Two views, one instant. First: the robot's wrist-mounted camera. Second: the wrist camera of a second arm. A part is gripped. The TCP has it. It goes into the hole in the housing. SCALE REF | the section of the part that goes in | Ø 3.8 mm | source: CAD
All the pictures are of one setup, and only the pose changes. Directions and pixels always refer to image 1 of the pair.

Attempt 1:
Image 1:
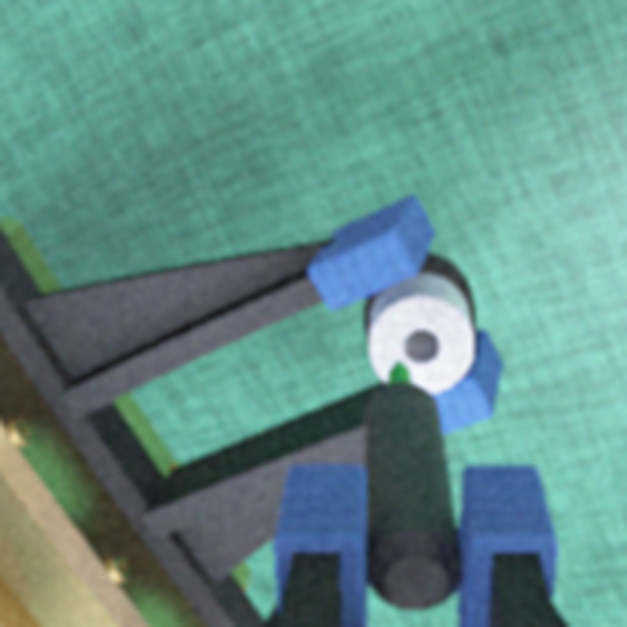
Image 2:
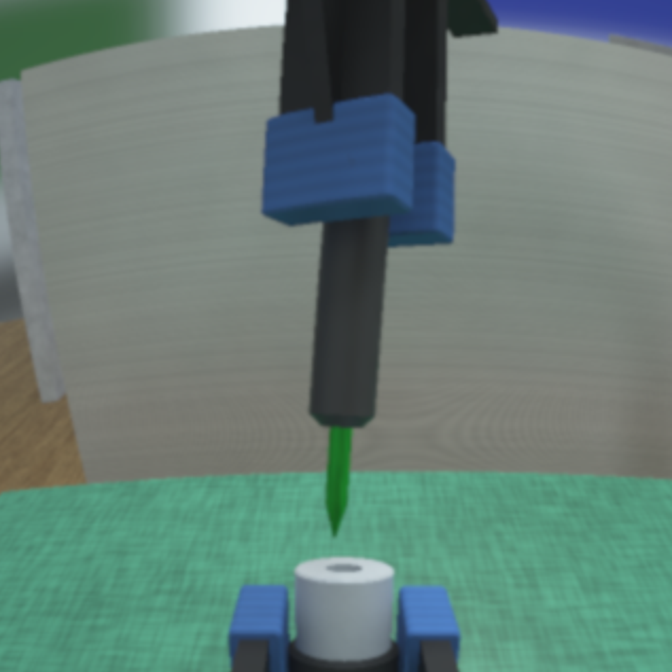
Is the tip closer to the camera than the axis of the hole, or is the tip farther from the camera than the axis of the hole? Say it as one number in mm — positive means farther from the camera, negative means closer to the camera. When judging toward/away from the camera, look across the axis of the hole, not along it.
-0.1
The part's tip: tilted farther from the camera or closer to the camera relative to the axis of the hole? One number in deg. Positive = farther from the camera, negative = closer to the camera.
-2
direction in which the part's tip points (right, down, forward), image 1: [-0.07, -0.52, 0.85]

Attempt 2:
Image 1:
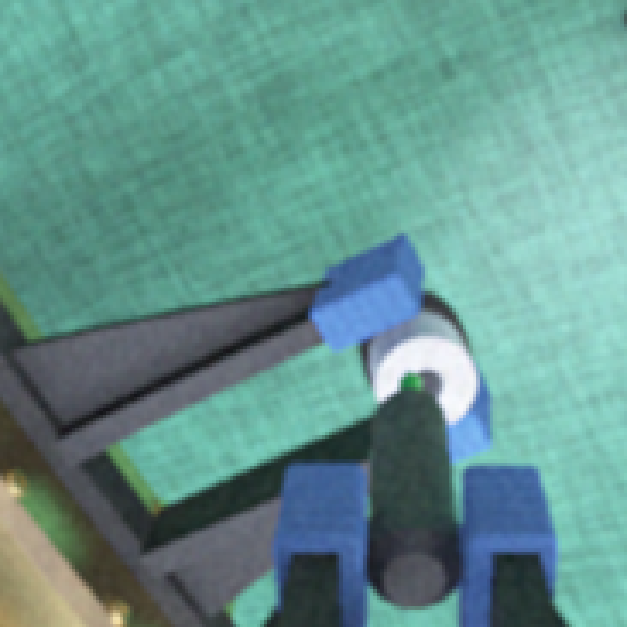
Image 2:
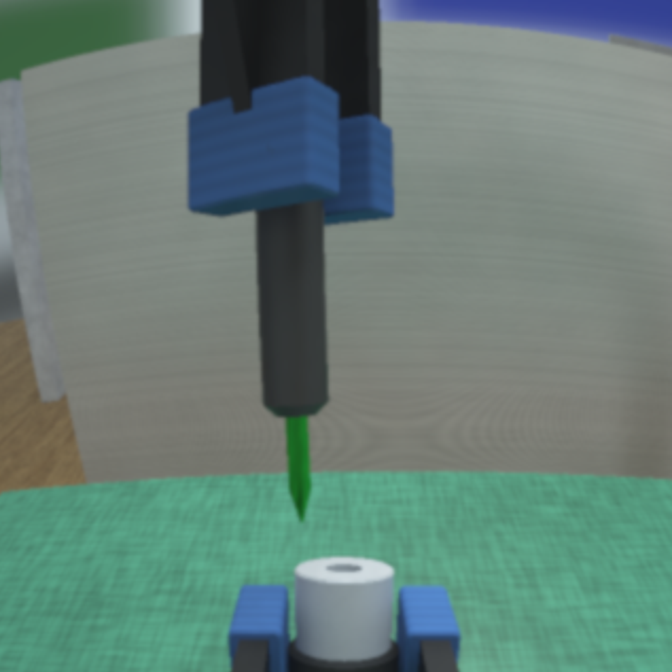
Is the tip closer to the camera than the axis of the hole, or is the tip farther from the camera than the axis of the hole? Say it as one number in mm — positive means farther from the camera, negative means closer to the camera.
-7.0
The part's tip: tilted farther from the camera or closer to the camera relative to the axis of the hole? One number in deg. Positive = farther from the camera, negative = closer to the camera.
2
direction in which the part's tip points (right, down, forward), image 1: [-0.04, -0.49, 0.87]
